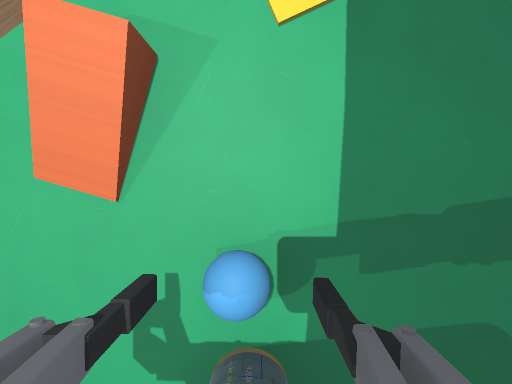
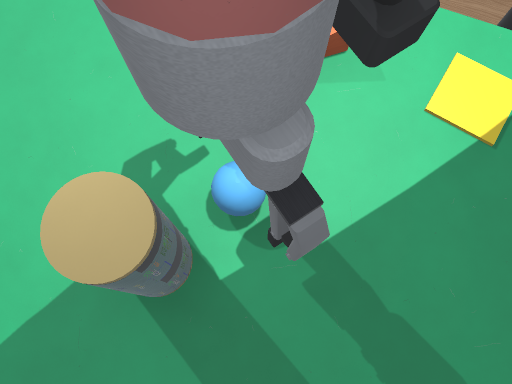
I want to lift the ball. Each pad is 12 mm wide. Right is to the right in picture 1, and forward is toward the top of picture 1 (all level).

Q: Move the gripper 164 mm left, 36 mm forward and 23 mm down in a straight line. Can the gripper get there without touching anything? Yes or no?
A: No
